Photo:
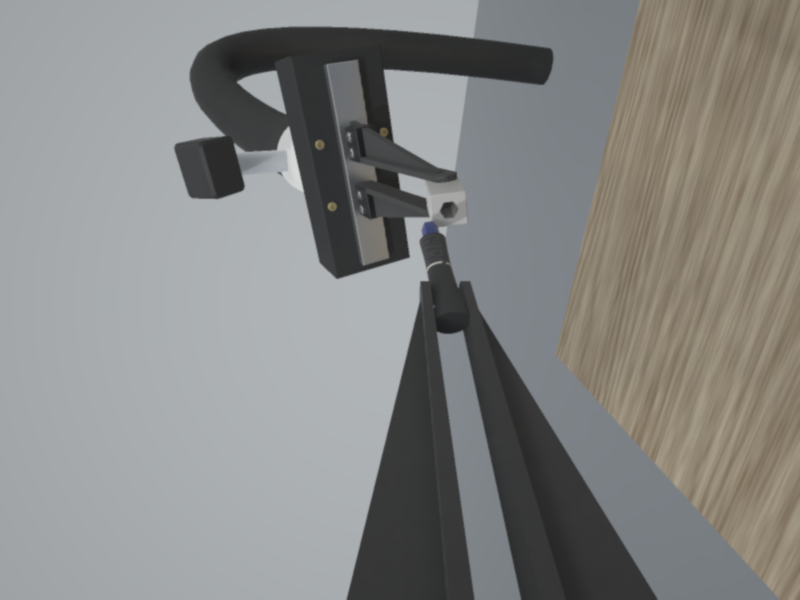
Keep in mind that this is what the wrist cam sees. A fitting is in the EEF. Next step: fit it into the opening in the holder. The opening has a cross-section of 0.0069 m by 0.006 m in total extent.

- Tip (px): [429, 228]
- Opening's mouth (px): [449, 210]
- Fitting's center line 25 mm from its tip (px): [435, 253]
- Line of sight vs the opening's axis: 17.8 degrees
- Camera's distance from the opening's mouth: 17.7 cm
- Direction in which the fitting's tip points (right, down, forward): [-0.02, -0.45, 0.89]
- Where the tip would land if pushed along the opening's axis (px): [429, 226]
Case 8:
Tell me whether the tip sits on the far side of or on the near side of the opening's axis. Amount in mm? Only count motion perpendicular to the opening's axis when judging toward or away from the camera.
Far side, 3.3 mm
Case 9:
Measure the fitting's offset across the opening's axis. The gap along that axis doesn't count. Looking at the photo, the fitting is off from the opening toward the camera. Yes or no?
No
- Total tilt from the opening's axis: 0.0 degrees
